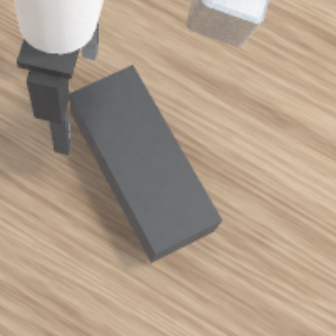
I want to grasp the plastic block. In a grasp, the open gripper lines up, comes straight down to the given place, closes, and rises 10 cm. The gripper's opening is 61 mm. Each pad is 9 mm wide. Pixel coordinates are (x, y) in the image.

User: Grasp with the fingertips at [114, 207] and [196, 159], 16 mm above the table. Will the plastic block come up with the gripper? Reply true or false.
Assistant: true
